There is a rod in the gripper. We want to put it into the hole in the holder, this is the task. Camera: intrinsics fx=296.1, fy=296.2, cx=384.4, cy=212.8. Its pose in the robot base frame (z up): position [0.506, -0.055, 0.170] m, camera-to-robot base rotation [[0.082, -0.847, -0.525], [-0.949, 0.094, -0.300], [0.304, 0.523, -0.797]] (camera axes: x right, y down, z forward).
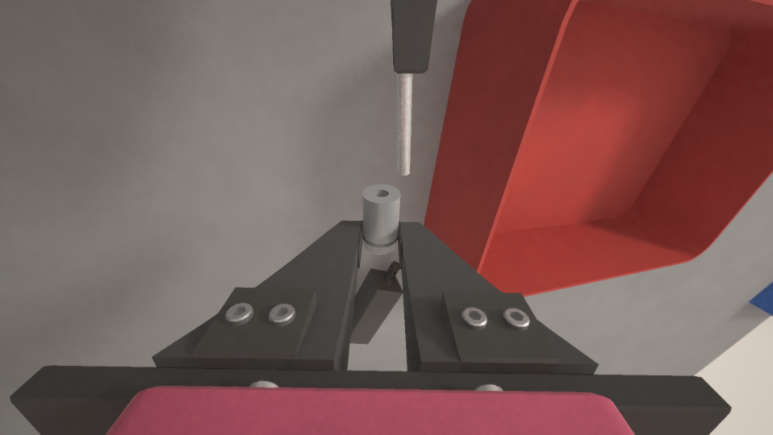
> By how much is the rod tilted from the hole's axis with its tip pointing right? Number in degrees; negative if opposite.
2.6
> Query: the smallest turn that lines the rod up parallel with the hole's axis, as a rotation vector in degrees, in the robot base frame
[0, -3, -2]
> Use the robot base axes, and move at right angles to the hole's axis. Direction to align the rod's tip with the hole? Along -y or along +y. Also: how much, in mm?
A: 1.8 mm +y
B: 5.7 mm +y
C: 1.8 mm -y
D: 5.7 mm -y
B
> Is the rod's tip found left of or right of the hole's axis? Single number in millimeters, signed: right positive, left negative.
7.0
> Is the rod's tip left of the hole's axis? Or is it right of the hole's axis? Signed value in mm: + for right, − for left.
7.0
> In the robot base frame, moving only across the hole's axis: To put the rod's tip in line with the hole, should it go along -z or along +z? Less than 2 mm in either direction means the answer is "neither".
-z
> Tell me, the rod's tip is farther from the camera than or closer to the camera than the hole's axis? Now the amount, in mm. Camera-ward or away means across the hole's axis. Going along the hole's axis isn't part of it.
2.7 mm closer
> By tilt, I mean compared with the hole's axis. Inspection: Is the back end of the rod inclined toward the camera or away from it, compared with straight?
The back end is inclined 2.6° away from the camera.
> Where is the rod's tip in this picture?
(403, 172)
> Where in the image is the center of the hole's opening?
(381, 193)
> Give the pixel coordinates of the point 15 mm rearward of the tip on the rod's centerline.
(403, 126)
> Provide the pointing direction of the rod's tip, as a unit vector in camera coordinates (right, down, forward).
[0.02, 0.86, 0.52]
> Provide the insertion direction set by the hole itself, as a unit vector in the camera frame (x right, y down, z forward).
[-0.03, 0.83, 0.56]
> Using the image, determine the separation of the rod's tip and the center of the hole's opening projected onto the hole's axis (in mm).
9.6
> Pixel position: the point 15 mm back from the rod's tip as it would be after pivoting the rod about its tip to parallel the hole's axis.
(406, 127)
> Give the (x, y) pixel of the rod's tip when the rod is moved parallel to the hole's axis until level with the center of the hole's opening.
(401, 198)
